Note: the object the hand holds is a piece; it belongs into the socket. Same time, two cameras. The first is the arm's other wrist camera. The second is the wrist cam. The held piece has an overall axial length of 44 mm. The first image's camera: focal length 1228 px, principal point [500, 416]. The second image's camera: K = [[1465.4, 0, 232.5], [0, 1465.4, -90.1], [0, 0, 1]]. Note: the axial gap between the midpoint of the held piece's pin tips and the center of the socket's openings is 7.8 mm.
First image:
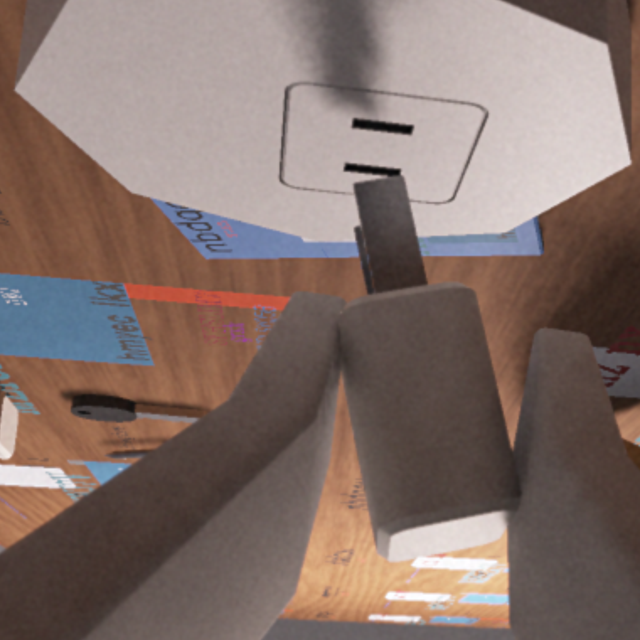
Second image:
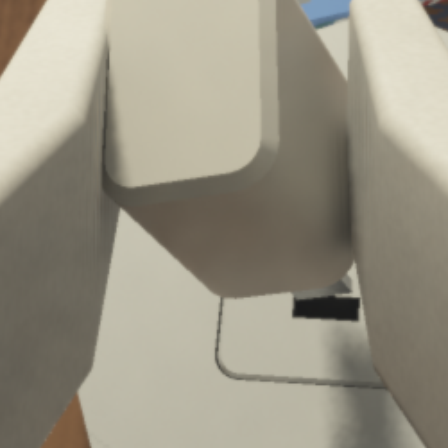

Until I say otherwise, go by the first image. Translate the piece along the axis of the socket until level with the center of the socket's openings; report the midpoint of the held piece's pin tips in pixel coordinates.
[380, 146]

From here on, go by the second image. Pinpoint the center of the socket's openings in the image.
[329, 254]

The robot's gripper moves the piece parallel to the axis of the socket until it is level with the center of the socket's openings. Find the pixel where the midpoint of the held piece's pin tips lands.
[325, 261]

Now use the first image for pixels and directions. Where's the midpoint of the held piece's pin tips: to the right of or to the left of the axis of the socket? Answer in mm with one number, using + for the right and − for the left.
0.4

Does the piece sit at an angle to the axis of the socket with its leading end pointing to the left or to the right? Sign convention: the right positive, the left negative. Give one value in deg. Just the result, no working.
-14

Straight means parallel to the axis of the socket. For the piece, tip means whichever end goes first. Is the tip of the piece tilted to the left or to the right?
The tip is tilted to the left.

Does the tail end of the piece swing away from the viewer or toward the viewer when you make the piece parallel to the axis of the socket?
away

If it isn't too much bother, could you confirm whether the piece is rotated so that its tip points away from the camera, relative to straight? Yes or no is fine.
Yes

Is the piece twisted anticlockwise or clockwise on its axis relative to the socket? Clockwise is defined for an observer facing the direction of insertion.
anticlockwise

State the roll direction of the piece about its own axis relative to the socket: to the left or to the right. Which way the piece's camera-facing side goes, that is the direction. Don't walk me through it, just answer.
left

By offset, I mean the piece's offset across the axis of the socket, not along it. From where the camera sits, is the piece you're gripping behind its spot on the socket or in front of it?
In front

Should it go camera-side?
No.

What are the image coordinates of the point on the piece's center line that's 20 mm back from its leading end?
[408, 349]

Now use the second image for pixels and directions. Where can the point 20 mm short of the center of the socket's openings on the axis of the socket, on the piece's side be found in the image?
[321, 181]

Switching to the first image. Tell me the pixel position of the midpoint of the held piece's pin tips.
[377, 202]

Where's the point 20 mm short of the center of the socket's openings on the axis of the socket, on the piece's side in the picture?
[368, 296]

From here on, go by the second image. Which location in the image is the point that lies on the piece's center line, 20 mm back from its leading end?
[267, 166]

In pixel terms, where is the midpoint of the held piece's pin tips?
[323, 235]

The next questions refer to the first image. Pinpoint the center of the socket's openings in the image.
[377, 149]
